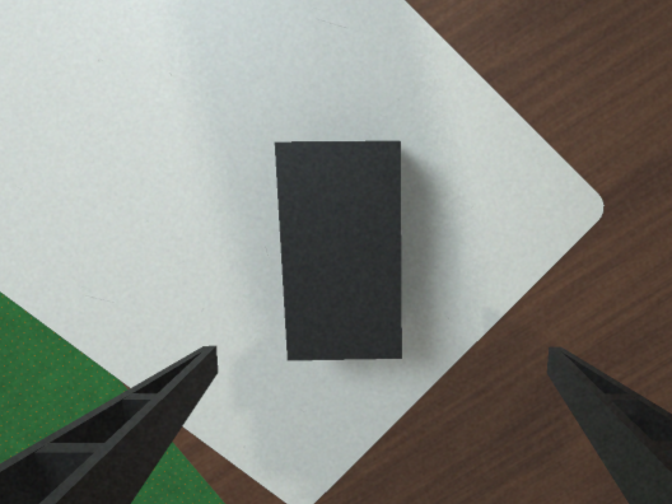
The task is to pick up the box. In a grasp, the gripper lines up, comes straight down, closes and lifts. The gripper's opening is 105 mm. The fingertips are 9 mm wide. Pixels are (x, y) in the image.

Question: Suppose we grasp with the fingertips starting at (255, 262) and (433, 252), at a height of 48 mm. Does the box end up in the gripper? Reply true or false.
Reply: true
